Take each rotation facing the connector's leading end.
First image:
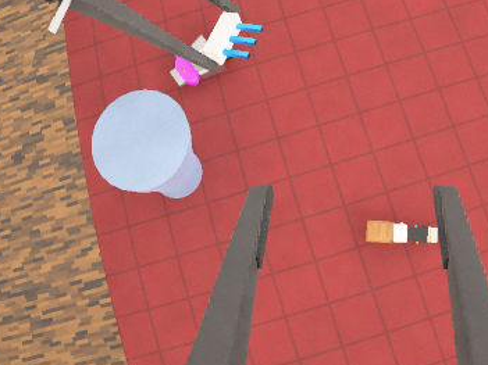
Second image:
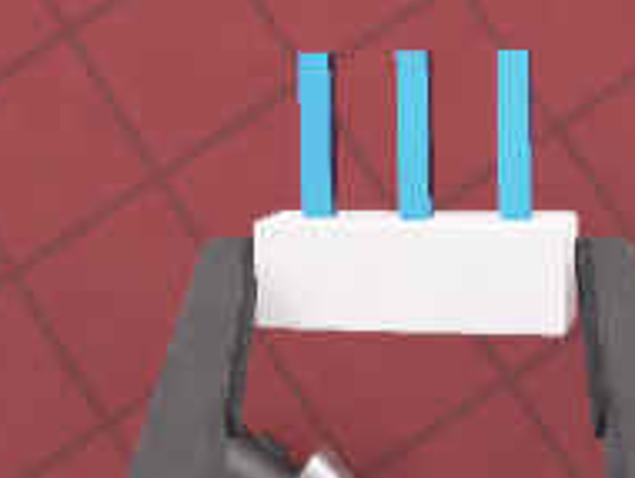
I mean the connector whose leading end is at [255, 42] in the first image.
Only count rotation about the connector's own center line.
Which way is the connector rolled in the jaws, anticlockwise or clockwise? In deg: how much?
Clockwise, 11°
